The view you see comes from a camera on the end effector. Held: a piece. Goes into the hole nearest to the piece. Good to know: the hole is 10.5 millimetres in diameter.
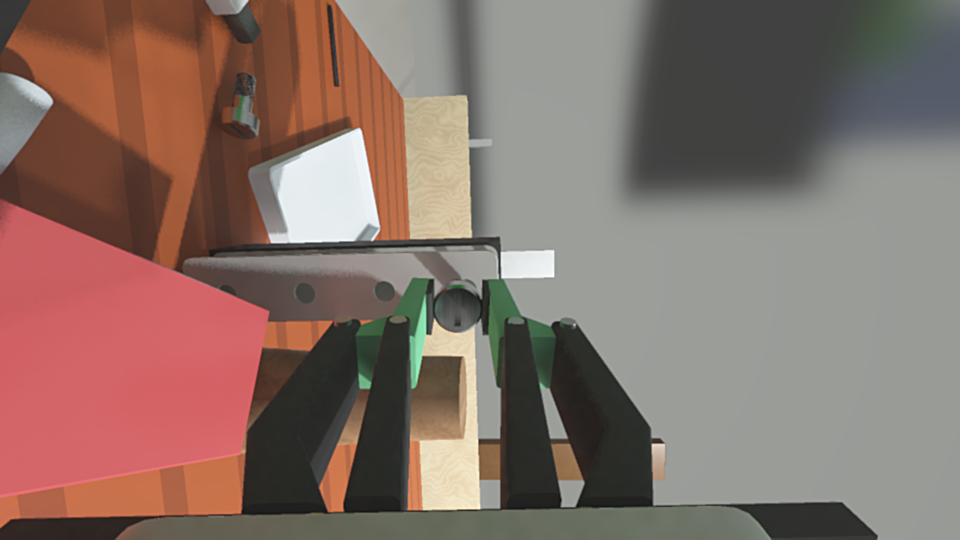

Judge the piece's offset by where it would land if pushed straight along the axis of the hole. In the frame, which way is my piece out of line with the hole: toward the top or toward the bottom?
top
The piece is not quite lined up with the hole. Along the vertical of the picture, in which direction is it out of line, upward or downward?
Upward
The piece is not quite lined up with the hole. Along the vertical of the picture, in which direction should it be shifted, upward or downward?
Downward
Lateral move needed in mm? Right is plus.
3.4 mm
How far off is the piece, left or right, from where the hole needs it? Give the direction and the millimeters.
3.4 mm left
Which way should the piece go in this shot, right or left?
It should go right.
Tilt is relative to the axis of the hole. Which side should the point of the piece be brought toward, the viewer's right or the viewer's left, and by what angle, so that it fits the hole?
The viewer's right, 6°
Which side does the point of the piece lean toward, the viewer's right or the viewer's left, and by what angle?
The viewer's left, 6°
